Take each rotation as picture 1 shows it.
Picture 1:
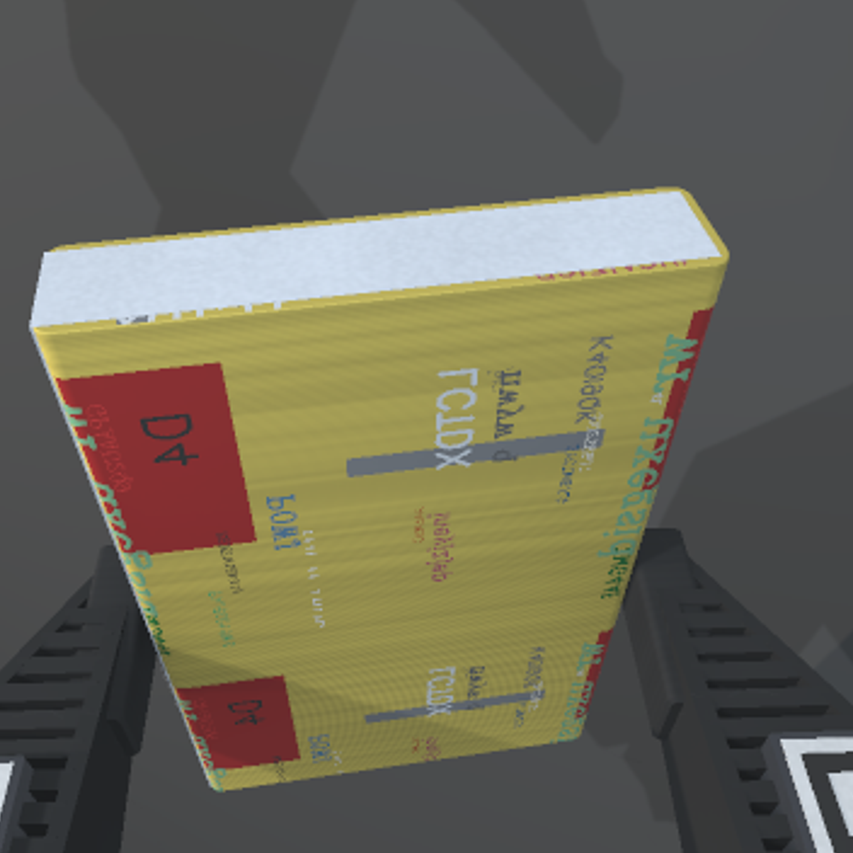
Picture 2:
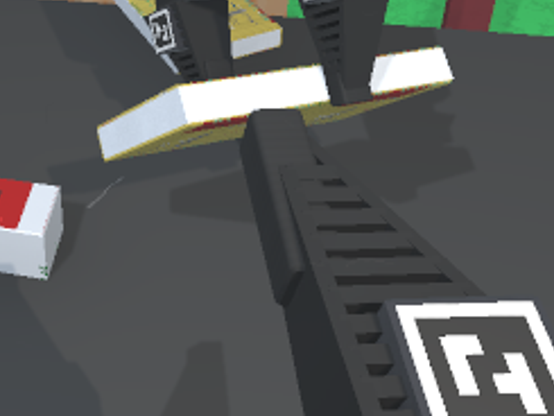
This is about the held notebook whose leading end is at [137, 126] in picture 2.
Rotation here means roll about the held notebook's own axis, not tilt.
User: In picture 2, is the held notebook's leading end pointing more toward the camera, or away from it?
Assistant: toward
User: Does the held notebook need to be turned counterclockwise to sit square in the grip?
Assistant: no
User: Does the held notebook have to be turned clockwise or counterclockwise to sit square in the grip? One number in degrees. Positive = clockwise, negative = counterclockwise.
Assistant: +6.7
